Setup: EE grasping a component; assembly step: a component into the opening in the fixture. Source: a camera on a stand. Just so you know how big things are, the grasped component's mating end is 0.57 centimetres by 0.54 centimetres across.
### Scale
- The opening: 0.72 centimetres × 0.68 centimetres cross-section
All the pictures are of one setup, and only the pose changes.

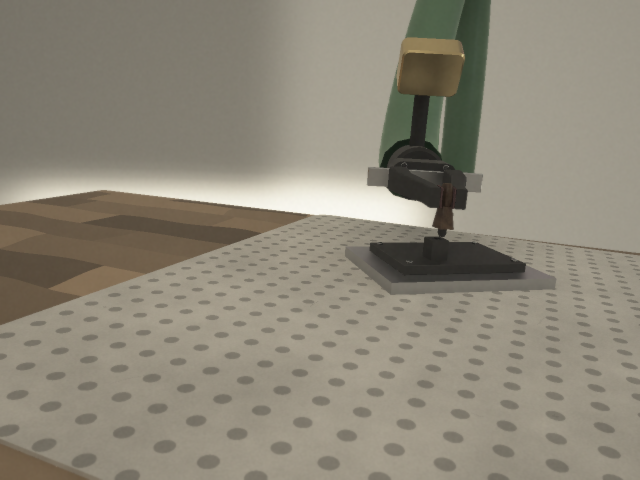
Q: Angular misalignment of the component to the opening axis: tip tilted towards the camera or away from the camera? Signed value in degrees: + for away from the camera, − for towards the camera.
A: -2
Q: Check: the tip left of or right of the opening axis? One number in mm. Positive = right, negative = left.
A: 3.1

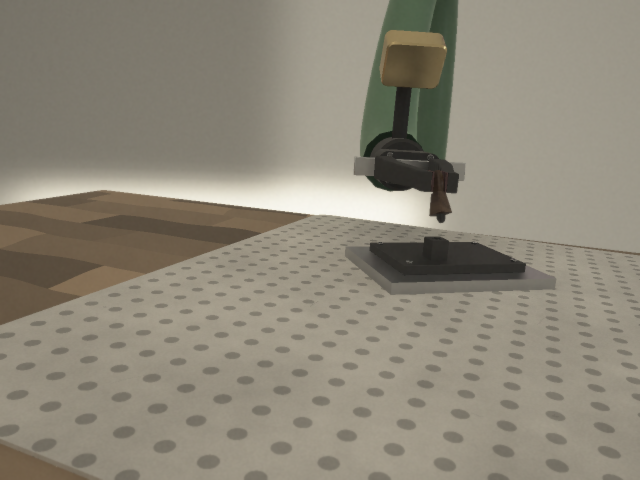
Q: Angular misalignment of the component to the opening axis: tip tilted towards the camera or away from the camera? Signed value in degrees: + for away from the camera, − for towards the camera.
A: -21
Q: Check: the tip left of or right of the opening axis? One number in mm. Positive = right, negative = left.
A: 2.0

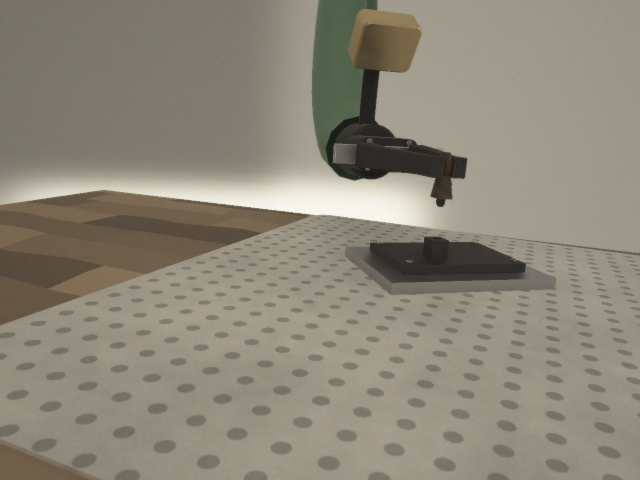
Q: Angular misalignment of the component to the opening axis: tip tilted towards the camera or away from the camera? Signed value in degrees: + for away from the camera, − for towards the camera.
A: 0
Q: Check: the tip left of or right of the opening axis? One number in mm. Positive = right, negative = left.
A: 0.0

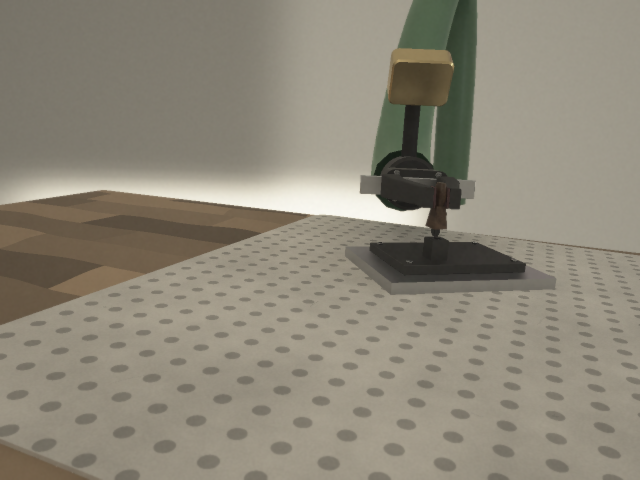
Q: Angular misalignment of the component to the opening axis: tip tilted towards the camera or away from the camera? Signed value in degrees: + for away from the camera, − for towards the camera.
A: -1
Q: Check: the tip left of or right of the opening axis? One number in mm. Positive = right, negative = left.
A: -1.2

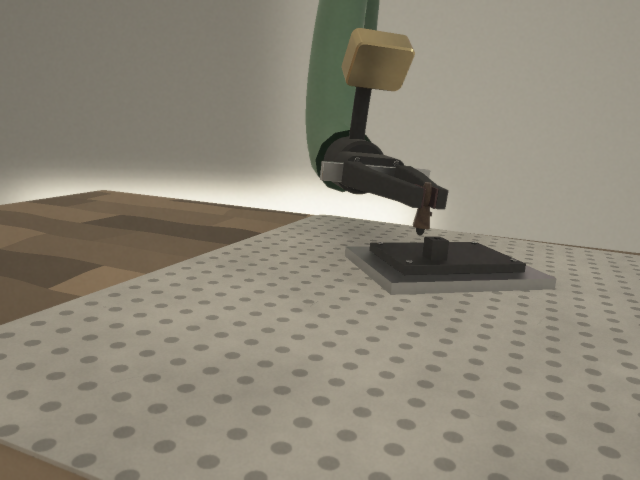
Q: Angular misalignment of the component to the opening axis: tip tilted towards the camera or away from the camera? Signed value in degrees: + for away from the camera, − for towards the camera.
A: 1
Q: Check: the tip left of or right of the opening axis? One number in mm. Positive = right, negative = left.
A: -11.2

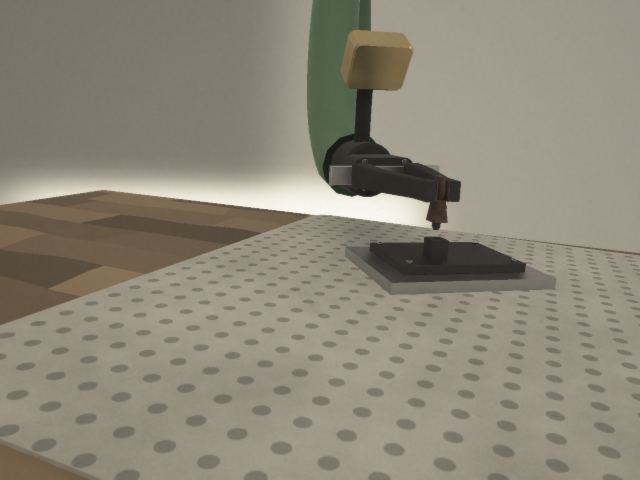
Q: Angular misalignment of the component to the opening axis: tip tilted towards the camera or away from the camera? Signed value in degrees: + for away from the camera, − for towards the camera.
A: 1
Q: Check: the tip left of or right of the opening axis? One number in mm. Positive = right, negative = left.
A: -1.0

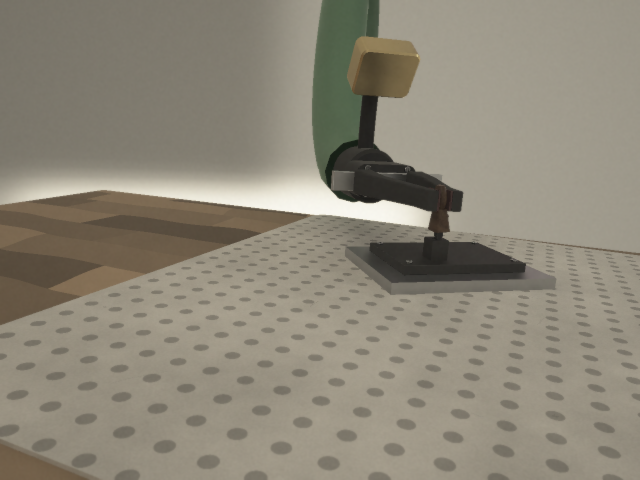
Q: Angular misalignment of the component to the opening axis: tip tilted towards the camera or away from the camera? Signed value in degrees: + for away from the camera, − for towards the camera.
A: 2
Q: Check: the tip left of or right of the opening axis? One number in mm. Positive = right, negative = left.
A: 1.1

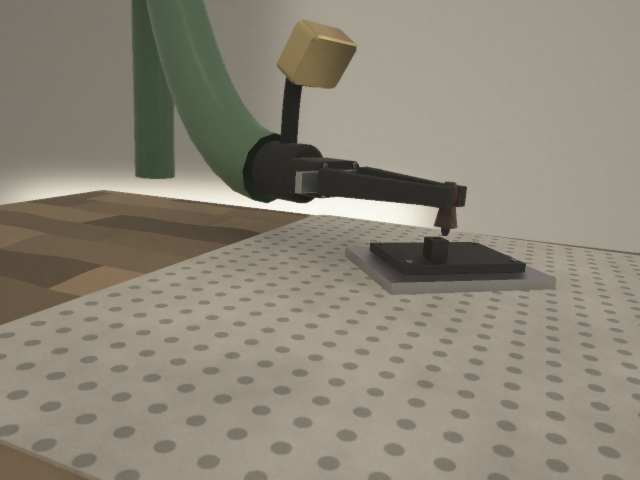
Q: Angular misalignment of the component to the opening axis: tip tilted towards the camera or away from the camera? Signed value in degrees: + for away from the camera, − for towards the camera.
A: -1
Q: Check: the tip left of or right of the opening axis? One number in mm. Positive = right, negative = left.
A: 4.7
